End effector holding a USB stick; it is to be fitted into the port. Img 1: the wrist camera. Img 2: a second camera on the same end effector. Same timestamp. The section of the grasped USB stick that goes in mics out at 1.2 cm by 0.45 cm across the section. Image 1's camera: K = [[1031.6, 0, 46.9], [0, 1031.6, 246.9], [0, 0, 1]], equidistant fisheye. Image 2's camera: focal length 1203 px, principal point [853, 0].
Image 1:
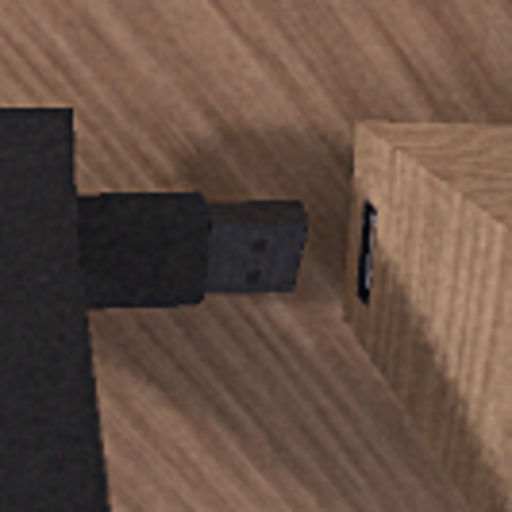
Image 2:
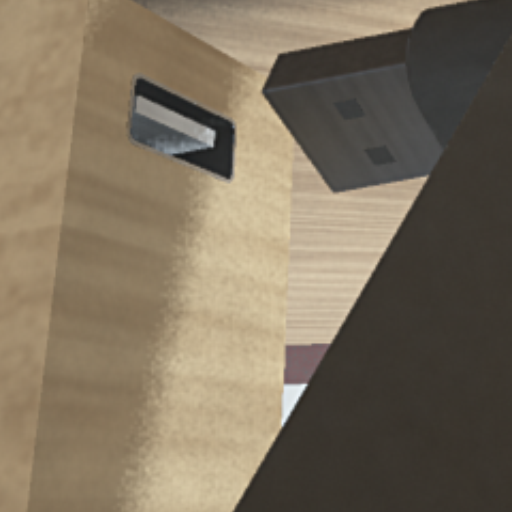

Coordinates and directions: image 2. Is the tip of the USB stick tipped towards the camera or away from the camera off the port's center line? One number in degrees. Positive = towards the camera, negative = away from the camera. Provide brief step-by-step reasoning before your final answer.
If it were straight, the USB stick would be seen about 61° from end-on
It's seen about 61° from end-on
Its rear end leans 61 - 61 = 0°
Final answer: 0

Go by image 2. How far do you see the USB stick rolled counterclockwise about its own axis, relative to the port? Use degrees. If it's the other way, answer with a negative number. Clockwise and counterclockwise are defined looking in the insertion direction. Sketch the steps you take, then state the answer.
Across its tip, its midline runs from [267, 71] to [339, 175]
Matched to the port, that would run from [260, 102] to [344, 146]
So it's rolled about 27° clockwise
Final answer: -27
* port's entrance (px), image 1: [366, 253]
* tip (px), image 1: [298, 247]
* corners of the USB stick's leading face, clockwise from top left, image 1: [302, 198], [309, 224], [294, 293], [287, 267]
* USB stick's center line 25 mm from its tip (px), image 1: [95, 252]
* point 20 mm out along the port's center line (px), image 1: [211, 255]
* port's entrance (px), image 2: [185, 130]
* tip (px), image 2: [304, 125]
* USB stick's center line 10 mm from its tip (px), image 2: [423, 102]
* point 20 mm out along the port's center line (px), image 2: [425, 84]
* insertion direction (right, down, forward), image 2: [-0.98, 0.19, 0.06]
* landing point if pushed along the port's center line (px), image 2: [194, 146]
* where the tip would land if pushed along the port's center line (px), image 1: [369, 246]
